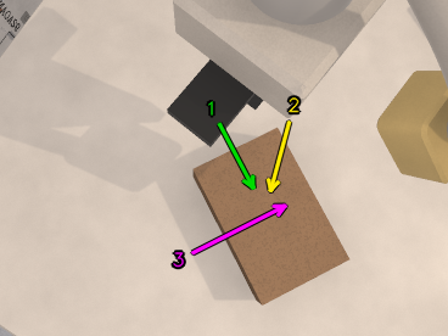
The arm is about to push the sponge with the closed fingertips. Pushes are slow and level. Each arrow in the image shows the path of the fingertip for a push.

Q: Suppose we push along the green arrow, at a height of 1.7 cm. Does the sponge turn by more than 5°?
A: No
